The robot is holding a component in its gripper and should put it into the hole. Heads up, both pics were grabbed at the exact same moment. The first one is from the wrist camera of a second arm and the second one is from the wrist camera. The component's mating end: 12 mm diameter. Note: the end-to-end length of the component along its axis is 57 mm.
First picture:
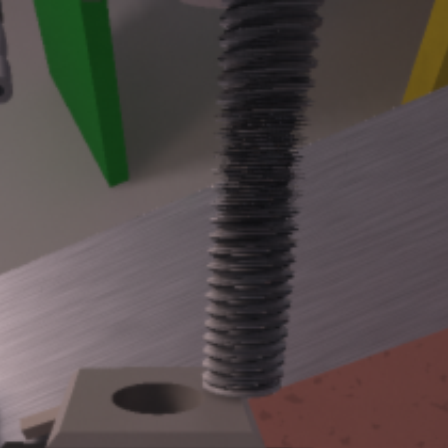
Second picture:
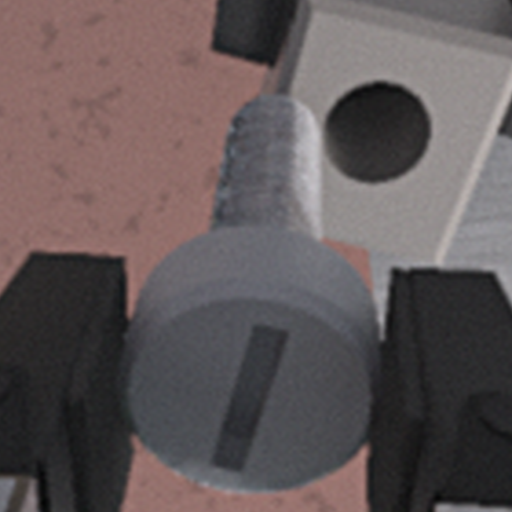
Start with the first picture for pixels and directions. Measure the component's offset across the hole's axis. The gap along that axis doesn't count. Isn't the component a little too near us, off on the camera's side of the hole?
No

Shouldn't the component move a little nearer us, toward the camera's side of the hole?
Yes

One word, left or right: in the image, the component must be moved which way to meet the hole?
left

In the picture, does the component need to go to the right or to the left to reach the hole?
It needs to go to the left.

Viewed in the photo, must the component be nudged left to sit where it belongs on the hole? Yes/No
Yes
